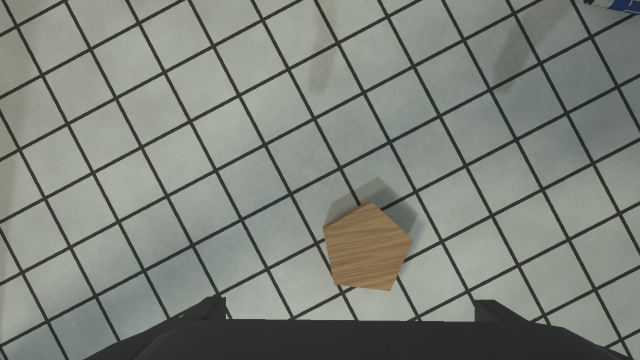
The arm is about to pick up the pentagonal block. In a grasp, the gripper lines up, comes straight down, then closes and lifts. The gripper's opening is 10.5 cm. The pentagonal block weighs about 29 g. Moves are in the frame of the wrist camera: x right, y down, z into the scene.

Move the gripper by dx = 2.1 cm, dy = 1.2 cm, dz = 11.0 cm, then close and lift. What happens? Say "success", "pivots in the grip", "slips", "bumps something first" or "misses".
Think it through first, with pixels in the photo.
Open fingertips: (293, 276) and (440, 277)
Their height above the table: 1.2 cm
Way in: clear.
The fingers overlap it by 0.6 cm from their tips.
Width at the pads: 4.7 cm
Once gripped, the pads press on it about 20° from head-on.
Weight: about 29 g
Center of mass: (365, 247), 2.2 cm horizontally from the middle of where it's gripped
The pads can hold that.
Answer: success
